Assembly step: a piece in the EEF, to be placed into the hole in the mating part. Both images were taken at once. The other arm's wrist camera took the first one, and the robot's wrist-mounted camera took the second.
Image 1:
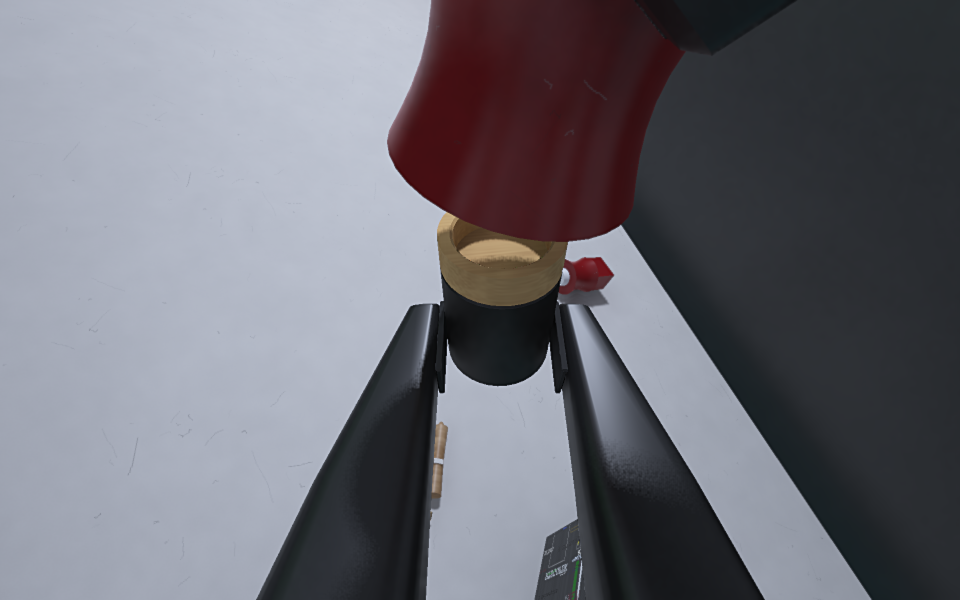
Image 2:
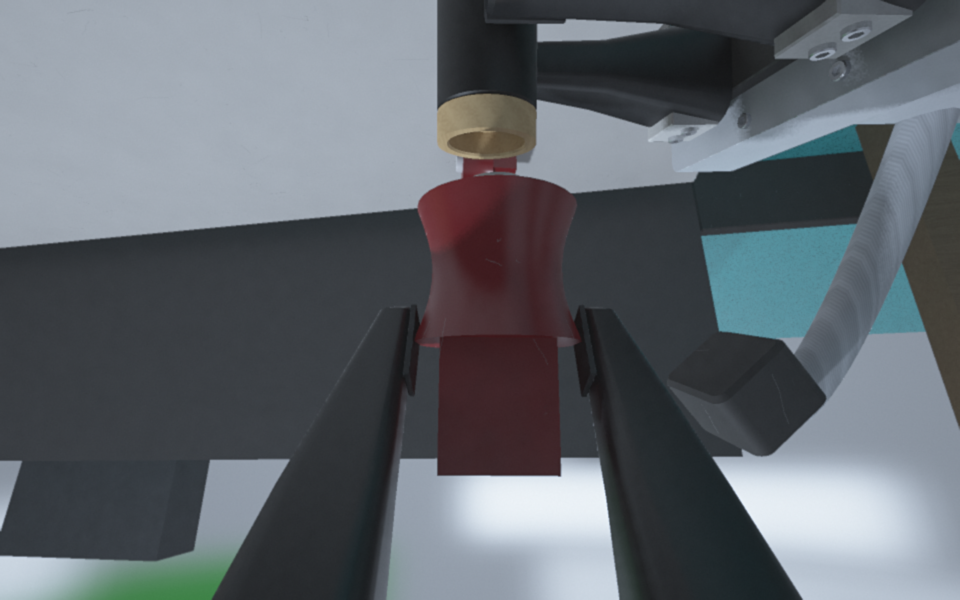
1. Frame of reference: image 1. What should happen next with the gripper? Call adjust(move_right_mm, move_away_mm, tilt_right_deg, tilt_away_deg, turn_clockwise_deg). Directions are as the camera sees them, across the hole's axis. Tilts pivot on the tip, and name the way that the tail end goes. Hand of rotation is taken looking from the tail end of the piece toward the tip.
adjust(-0.1, 2.7, -13, -2, 0)
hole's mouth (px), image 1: (502, 231)
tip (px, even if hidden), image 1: (504, 192)
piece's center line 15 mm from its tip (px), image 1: (529, 111)
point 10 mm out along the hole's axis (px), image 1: (504, 189)
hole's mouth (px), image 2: (486, 144)
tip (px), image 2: (496, 187)
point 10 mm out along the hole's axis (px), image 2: (486, 182)
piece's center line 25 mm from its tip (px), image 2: (496, 276)
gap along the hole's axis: 1.14 cm
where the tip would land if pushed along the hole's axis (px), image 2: (496, 145)
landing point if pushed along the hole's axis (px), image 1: (502, 239)
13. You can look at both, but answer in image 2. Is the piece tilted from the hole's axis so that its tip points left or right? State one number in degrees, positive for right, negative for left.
0
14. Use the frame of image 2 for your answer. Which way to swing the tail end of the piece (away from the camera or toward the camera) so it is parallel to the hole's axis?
away
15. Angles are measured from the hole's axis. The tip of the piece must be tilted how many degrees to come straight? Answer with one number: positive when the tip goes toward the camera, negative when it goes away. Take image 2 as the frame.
+13°
